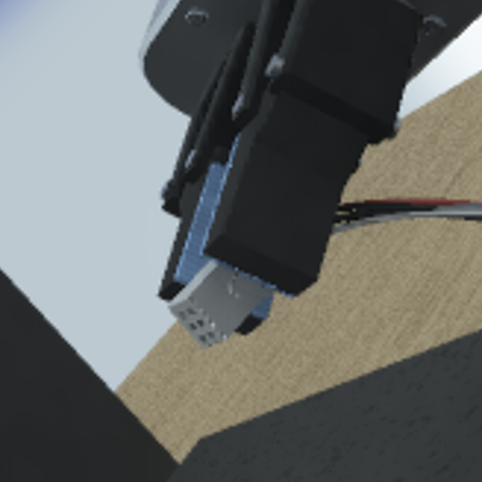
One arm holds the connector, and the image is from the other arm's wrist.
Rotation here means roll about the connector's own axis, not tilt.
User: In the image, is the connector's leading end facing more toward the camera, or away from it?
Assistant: Toward
